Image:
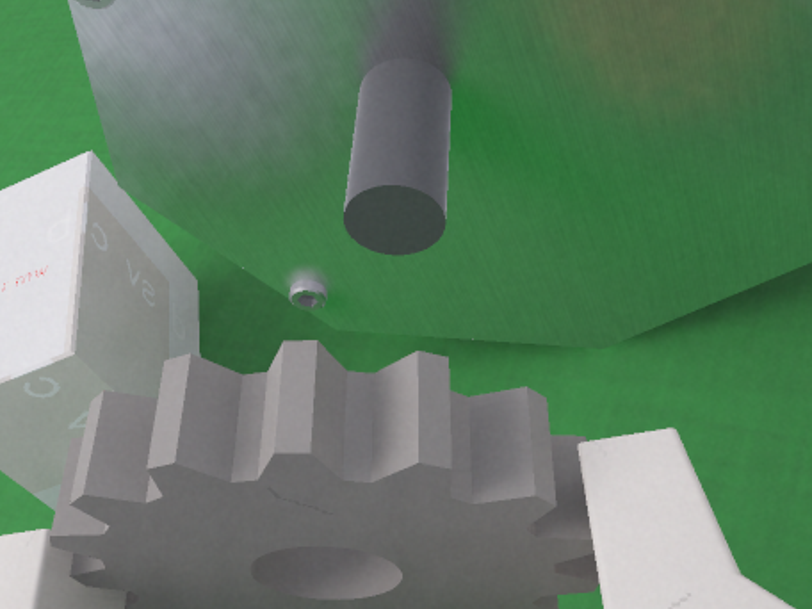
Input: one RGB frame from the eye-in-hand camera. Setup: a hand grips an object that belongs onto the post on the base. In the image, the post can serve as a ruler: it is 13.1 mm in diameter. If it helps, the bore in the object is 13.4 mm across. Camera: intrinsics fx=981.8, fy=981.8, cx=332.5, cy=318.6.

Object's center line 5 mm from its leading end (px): (328,530)

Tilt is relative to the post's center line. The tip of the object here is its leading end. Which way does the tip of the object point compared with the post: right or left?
Left

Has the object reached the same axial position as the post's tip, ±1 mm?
No
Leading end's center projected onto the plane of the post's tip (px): (367,157)
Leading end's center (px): (330,479)
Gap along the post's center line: 43 mm

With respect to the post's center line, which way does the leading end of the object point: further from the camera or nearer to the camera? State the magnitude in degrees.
Nearer, 3 degrees

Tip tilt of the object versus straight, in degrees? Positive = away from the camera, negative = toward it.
-3°
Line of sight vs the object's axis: 65 degrees

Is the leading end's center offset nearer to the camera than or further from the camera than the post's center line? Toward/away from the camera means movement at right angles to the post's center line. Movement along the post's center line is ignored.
Nearer
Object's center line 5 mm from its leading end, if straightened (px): (324,529)
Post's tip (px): (394,221)
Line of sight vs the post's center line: 47 degrees
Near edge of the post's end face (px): (398,185)
